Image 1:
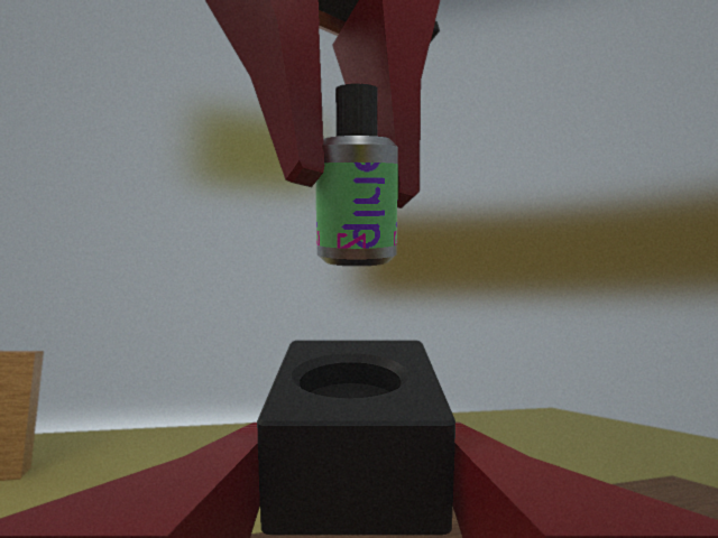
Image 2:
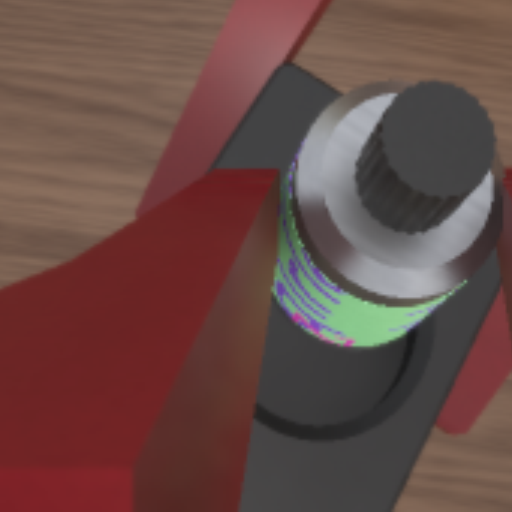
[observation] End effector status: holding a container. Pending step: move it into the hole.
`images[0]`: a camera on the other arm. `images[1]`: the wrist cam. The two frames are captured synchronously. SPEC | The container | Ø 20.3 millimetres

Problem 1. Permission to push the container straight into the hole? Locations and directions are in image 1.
Yes. It's lined up and straight, so guide it straight in.
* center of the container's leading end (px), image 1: (356, 261)
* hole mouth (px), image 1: (350, 373)
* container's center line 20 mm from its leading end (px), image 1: (356, 181)
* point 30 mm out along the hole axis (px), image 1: (349, 260)
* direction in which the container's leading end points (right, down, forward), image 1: [0.00, 0.99, 0.16]
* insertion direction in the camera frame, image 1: [0.00, 0.99, 0.16]
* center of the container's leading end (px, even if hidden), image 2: (348, 256)
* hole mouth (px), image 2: (321, 310)
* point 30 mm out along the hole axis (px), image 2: (366, 255)
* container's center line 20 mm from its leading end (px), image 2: (385, 208)
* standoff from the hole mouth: 30 mm
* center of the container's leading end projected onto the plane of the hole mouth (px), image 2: (306, 310)
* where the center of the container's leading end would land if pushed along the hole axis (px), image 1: (356, 371)
